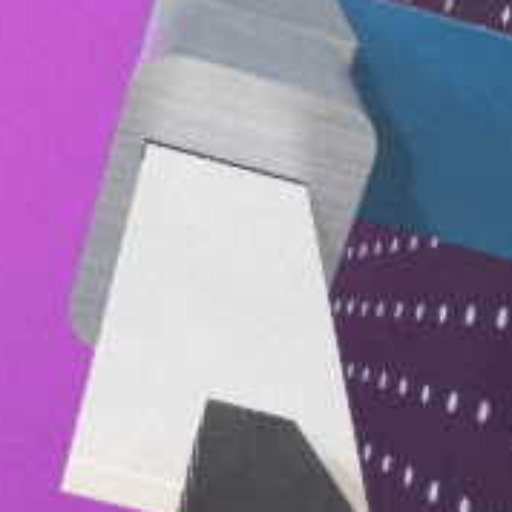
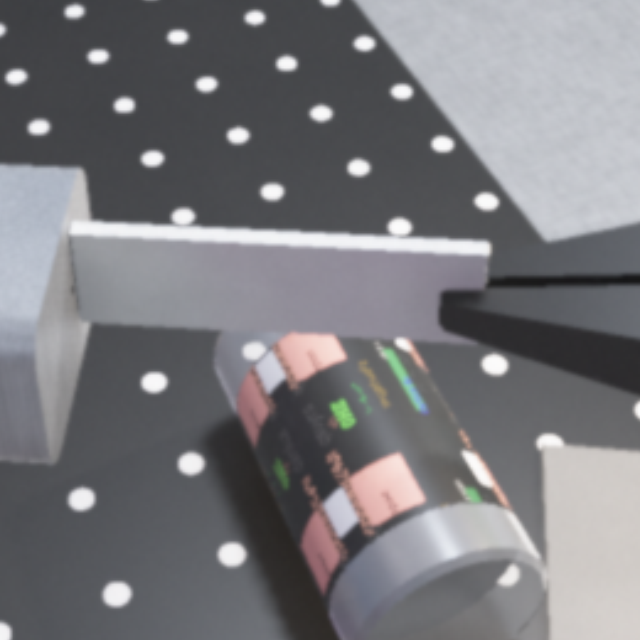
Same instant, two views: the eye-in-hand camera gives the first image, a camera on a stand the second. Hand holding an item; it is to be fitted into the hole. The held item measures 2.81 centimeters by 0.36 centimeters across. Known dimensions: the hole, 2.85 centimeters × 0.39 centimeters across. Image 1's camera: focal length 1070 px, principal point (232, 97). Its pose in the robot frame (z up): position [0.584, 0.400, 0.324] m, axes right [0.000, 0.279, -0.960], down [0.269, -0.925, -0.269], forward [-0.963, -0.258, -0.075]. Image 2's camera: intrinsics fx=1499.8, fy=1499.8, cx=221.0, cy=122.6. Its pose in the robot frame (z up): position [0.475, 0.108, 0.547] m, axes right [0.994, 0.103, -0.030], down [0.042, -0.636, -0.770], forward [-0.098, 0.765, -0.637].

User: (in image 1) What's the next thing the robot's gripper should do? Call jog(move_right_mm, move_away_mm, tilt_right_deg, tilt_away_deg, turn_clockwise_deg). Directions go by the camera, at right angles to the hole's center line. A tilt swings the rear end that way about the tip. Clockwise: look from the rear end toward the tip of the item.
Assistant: jog(0.0, -0.1, 0, 0, 0)
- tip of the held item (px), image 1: (224, 174)
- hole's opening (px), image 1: (225, 173)
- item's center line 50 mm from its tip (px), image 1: (222, 308)
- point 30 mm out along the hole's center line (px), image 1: (223, 243)
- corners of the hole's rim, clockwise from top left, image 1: (147, 141), (307, 185), (301, 205), (141, 162)
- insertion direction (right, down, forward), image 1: [0.00, -0.27, 0.96]
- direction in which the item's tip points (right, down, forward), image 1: [0.00, -0.27, 0.96]
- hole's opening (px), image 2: (75, 272)
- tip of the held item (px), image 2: (76, 273)
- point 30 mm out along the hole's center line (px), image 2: (209, 279)
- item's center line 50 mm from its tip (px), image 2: (299, 284)
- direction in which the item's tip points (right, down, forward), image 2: [-0.99, -0.04, 0.10]
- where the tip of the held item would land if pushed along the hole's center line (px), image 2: (75, 273)
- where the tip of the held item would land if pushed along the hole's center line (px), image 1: (224, 174)
